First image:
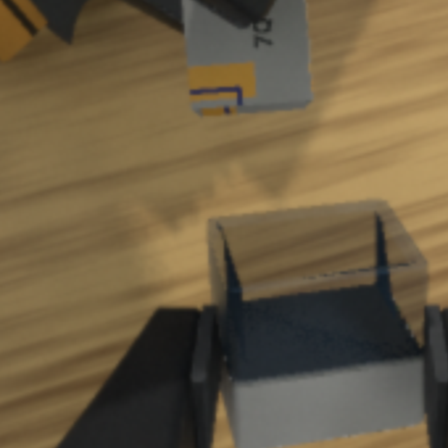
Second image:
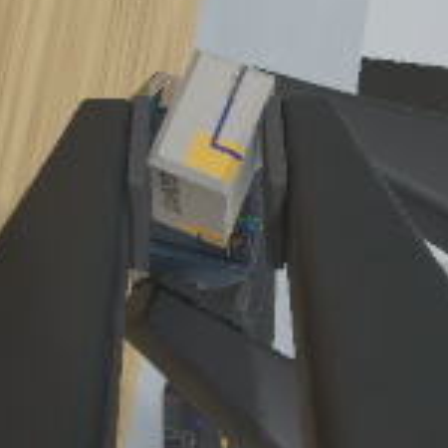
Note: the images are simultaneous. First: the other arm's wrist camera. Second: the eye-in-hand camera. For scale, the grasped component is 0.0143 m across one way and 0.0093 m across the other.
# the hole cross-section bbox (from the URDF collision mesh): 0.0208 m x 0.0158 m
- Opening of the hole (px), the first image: (312, 239)
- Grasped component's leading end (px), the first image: (254, 112)
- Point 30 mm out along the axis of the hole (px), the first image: (308, 8)
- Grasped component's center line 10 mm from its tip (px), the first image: (248, 29)
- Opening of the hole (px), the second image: (204, 171)
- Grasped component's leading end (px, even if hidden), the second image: (211, 182)
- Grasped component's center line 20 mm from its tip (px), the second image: (211, 128)
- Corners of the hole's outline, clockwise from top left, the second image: (164, 85), (267, 115), (245, 260), (135, 231)
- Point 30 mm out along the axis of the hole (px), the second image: (287, 116)
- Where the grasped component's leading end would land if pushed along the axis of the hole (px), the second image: (170, 207)
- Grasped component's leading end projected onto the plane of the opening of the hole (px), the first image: (260, 232)

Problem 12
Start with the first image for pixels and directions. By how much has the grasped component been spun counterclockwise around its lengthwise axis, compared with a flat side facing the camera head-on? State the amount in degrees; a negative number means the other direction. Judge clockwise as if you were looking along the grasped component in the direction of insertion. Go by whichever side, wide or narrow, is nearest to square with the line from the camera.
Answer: -4

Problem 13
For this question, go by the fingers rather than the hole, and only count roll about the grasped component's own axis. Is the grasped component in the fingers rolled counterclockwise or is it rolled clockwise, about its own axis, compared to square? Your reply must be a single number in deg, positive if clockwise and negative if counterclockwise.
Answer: 23

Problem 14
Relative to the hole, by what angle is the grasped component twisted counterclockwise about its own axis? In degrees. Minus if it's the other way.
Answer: -13

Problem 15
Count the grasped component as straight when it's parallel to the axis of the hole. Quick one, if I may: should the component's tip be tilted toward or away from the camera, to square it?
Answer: Away

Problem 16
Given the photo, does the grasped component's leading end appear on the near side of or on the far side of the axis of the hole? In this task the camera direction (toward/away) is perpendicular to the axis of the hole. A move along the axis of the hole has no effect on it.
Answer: Far side

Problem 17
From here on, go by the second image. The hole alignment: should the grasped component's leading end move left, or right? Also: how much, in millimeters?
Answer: Right, 4.8 mm

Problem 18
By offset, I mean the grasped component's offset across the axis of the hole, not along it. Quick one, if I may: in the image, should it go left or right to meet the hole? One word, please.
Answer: right
